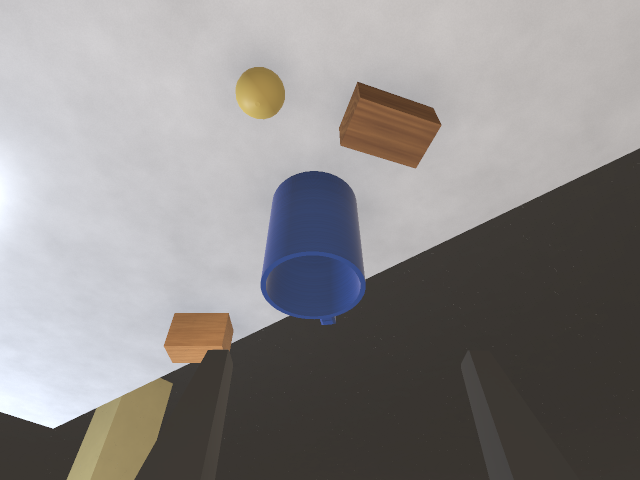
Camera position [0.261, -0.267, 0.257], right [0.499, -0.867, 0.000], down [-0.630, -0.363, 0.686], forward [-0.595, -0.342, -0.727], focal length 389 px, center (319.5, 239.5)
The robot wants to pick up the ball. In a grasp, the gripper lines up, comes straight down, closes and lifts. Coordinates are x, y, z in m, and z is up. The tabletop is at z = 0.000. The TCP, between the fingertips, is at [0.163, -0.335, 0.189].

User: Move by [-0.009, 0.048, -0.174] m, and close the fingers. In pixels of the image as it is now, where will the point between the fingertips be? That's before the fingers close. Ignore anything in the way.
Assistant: [262, 95]

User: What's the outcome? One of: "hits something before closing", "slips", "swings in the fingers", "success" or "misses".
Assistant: success

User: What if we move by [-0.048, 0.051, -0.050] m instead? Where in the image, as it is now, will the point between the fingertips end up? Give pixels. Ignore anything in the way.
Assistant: [191, 276]

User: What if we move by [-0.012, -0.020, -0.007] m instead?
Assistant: [373, 368]
